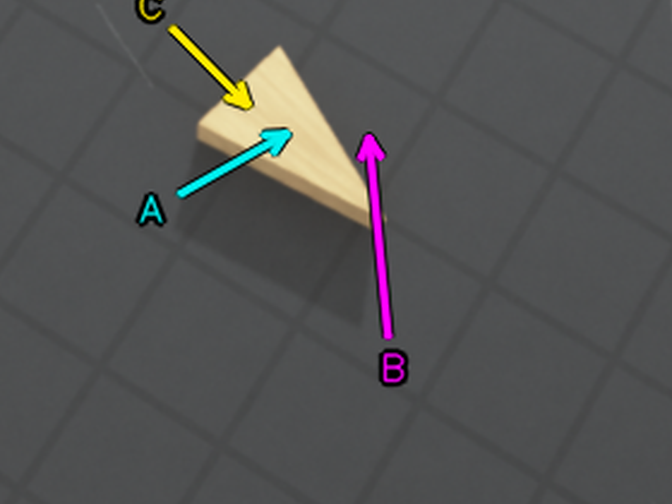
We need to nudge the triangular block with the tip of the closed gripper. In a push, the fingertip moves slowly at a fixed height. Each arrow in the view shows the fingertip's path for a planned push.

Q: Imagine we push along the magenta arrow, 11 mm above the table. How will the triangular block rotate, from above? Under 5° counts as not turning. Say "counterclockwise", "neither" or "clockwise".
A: counterclockwise

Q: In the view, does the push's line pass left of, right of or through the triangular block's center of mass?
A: Right of it

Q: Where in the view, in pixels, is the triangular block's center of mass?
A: (284, 136)

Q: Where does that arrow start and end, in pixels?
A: From (388, 335) to (368, 138)
